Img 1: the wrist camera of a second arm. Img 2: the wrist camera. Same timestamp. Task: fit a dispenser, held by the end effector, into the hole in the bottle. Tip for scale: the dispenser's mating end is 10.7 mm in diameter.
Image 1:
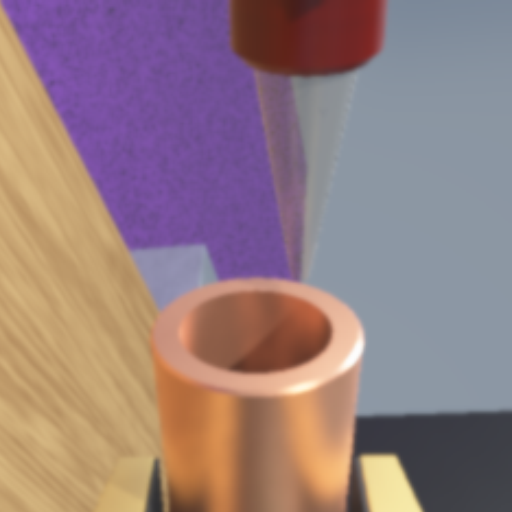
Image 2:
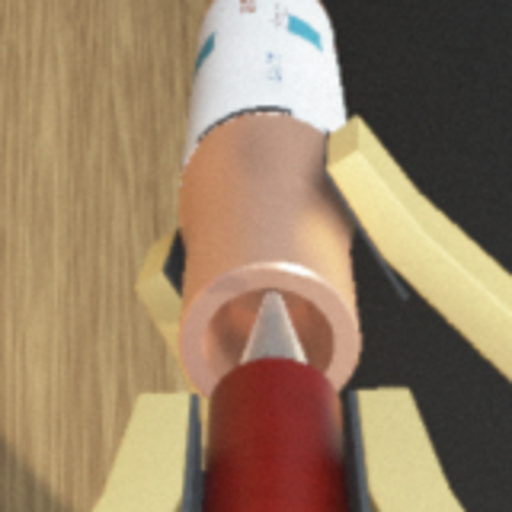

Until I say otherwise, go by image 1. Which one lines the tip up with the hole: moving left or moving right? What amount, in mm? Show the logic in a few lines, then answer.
Tip at (300, 276), hole at (256, 329)
Gap along the axis ≈ 2.8 mm
Pushed straight in, it lands at (299, 297)
Its miss has a component of 42.3 px right
Scale that way ≈ 8.39 px/mm
Offset = 42.3 / 8.39 = 5.0 mm
Answer: left, 5.0 mm
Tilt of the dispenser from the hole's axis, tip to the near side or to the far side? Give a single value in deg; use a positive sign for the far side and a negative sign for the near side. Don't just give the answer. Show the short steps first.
If it were straight, the dispenser would be seen about 62° from end-on
It's seen about 61° from end-on
Its tail end leans 62 - 61 = 1° to the near side, so its tip points to the far side
Answer: 1
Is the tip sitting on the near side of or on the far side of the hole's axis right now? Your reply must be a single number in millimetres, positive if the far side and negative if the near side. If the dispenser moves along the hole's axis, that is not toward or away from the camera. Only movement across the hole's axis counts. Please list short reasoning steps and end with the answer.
Image 1: tip at (300, 276), hole at (256, 329)
Image 2: tip at (272, 299), hole at (269, 346)
Let g be the gap along the axis, d the offset away from image 1's camera, and s the offset to the right in image 1
s ≈ 5.0 mm
In image 1 it looks 6.2 mm out along the axis: 0.85 g + 0.53 d - 0.02 s = 6.2
In image 2 it looks -6.1 mm out along the axis: 0.52 g - 0.73 d - 0.44 s = -6.1
Solving: g = 2.8 mm, d = 7.4 mm
Answer: 7.4
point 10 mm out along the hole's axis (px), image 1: (256, 247)
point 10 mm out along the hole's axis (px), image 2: (269, 387)
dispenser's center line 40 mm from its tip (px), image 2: (275, 500)
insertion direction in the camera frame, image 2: [-0.02, -0.62, 0.79]
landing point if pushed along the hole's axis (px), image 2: (272, 288)
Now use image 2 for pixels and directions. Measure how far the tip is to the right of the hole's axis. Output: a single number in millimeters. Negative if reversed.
0.5
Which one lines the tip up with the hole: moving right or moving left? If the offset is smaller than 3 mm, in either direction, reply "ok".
ok
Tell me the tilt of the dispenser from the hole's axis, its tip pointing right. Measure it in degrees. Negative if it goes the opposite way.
0
